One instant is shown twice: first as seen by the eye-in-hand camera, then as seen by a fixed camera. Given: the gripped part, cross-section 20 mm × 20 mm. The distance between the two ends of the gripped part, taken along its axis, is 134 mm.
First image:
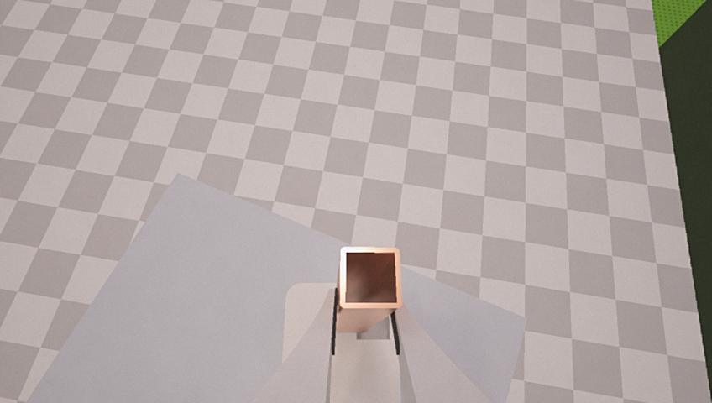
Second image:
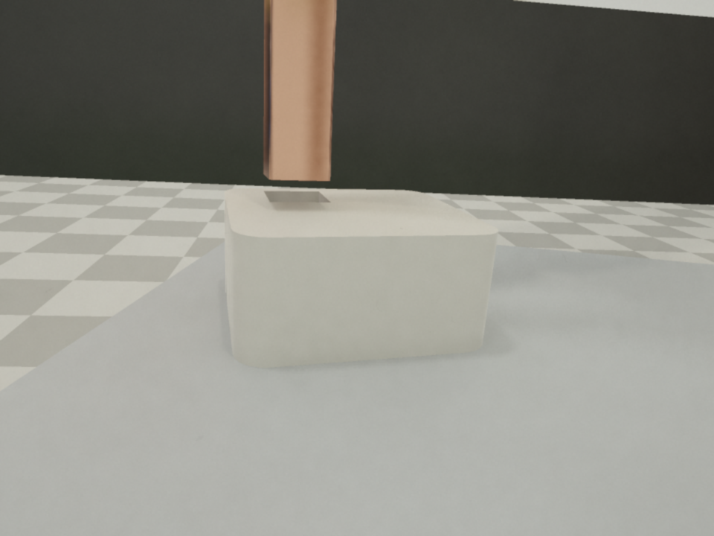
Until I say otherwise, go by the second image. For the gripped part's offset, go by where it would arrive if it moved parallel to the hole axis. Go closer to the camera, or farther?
Farther.
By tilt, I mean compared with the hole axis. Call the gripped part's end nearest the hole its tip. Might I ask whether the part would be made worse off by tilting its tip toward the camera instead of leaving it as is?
Yes
